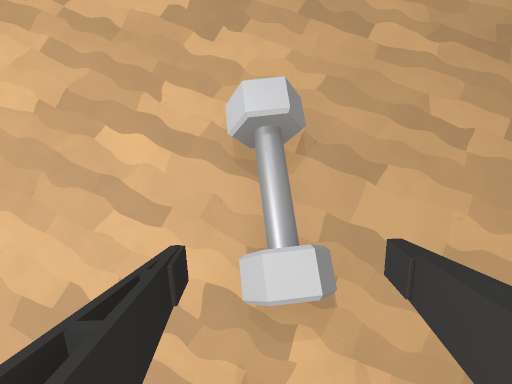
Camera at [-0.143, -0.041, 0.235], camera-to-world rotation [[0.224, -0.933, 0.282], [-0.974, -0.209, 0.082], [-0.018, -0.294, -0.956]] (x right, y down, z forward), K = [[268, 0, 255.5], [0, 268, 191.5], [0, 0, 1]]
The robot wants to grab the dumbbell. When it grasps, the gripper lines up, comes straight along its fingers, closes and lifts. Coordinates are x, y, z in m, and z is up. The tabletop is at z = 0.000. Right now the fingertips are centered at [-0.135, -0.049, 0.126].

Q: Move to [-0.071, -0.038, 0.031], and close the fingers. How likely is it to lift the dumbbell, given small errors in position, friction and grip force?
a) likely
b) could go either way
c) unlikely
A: b
